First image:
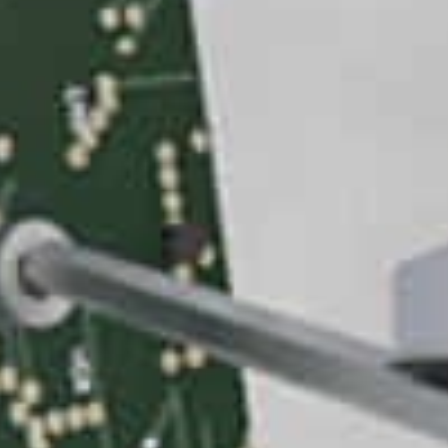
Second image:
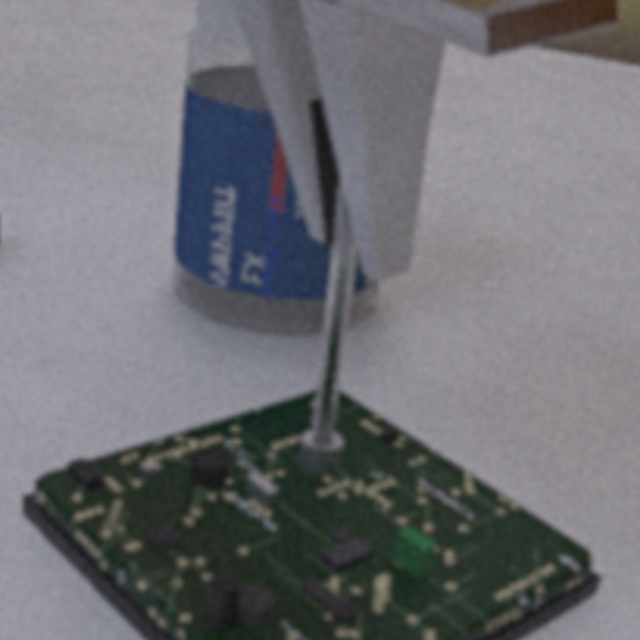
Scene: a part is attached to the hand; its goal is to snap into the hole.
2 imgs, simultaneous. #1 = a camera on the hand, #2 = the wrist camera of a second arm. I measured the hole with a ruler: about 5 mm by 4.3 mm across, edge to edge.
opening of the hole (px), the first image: (39,273)
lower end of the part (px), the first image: (44,264)
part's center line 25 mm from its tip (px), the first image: (208,321)
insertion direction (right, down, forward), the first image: [-0.69, 0.00, 0.72]
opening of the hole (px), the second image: (322,439)
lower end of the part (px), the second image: (321,435)
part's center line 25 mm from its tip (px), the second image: (332,348)
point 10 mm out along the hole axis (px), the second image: (328,398)
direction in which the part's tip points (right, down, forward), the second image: [-0.02, 0.68, 0.73]
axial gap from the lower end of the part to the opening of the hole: 0.7 mm
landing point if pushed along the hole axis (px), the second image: (321,437)
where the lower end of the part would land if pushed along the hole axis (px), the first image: (39,264)
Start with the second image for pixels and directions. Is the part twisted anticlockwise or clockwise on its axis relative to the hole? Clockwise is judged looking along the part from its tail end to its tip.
clockwise
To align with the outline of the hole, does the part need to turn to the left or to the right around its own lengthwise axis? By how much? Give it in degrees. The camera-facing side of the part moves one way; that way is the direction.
right, 11°
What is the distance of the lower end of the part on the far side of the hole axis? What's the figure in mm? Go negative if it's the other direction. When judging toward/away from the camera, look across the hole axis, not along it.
0.6
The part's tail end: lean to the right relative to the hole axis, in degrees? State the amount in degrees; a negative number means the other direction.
0
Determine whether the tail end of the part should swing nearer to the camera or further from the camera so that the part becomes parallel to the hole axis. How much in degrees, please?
further, 17°
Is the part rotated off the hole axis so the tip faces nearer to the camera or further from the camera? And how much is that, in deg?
further, 17°
